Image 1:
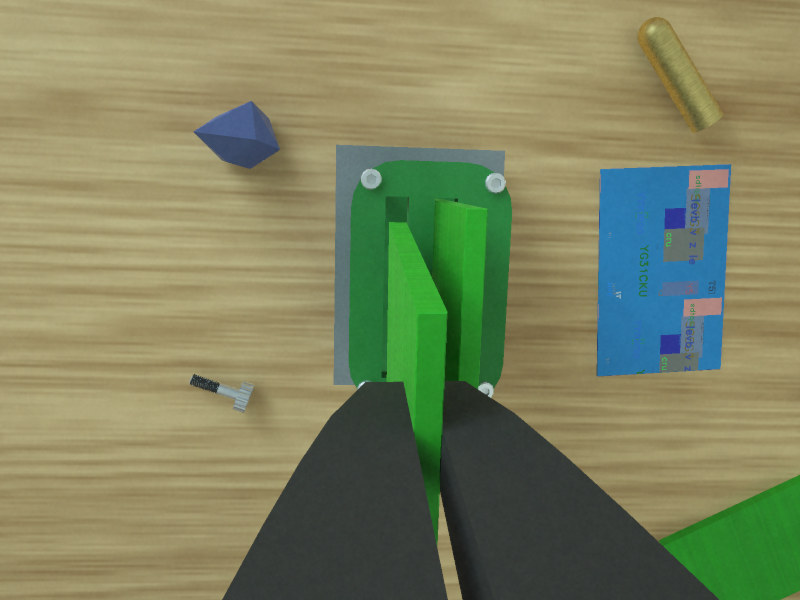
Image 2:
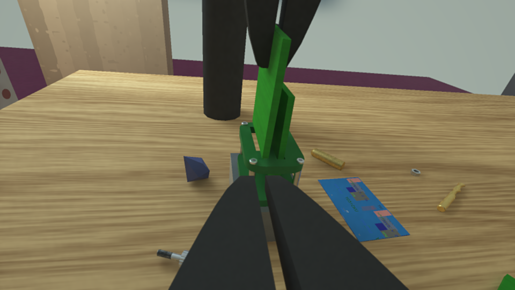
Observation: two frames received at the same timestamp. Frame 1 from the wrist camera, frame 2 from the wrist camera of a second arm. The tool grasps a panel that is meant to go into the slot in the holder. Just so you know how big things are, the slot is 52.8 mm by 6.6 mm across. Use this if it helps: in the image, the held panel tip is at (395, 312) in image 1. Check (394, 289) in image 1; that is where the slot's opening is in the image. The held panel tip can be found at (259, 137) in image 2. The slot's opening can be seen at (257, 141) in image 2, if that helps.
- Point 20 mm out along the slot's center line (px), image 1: (399, 302)
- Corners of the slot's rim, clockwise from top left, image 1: (385, 196), (409, 196), (403, 378), (381, 378)
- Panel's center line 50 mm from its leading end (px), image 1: (411, 386)
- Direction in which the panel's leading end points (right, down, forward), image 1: [-0.08, -0.28, 0.96]
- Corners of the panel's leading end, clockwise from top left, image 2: (252, 120), (257, 121), (268, 158), (262, 158)
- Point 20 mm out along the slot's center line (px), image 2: (260, 119)
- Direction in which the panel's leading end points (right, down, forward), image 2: [-0.12, 0.80, 0.59]
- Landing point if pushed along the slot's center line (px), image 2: (258, 144)
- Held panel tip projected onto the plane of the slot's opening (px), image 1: (394, 308)
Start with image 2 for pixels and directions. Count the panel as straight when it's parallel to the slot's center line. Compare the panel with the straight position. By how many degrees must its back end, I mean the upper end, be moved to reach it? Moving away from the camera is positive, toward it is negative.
+6°
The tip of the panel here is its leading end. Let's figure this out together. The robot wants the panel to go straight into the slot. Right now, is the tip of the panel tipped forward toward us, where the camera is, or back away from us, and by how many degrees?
Back away from us, 6 degrees.
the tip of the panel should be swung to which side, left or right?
right
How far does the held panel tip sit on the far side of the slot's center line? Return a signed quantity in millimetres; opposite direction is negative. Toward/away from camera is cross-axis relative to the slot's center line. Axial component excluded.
-5
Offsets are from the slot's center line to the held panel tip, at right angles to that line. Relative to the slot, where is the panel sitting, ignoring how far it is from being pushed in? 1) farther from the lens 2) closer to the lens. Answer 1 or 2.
2
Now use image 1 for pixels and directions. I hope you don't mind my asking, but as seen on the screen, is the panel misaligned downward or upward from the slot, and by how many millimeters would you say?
Downward, 5 mm
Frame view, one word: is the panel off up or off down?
down
